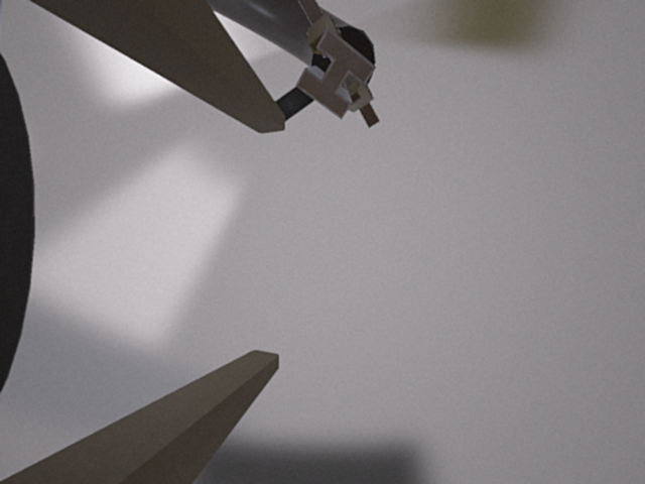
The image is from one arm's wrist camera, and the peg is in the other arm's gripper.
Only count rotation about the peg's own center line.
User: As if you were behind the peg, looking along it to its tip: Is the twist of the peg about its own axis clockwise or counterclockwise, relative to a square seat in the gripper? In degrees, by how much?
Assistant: Clockwise, 22.6 degrees
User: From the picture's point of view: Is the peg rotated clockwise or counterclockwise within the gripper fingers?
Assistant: Counterclockwise
